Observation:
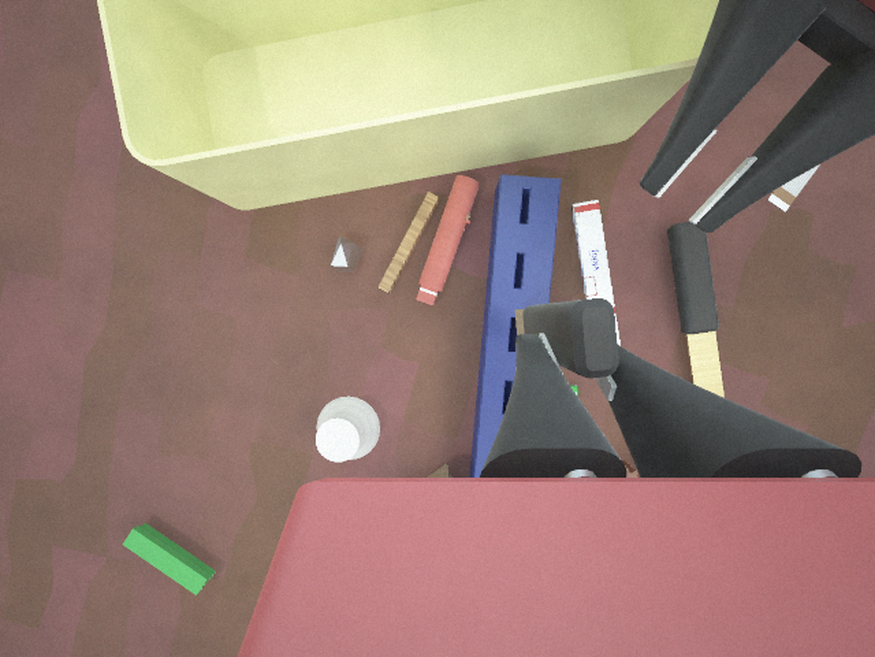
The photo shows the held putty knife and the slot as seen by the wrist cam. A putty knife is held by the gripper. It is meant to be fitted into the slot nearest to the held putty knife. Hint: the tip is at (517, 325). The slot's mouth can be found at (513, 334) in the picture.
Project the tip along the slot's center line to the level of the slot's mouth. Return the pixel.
(514, 324)
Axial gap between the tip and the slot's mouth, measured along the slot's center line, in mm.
Can't tell exactly from nearly end-on: probably 0 to 20 mm. A look from the side would settle it.
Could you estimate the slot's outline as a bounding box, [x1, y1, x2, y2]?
[508, 317, 518, 352]
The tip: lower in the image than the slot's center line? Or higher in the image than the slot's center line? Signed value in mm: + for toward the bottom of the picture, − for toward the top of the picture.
-5
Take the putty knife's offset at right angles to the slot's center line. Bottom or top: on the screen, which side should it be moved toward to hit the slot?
bottom
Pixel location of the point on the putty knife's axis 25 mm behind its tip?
(526, 326)
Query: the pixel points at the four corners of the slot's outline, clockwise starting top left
(511, 317), (518, 318), (515, 352), (508, 351)
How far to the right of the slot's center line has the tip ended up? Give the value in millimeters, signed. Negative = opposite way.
0
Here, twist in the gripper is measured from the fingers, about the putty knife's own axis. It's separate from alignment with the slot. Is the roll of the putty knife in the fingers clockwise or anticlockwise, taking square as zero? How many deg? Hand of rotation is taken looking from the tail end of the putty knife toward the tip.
6° anticlockwise
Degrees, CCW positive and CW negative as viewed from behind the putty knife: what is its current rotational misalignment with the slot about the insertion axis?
11°
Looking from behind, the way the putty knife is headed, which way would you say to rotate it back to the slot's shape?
Clockwise.
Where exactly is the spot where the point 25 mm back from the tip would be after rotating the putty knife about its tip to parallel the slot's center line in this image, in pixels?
(526, 326)
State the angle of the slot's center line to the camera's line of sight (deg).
10
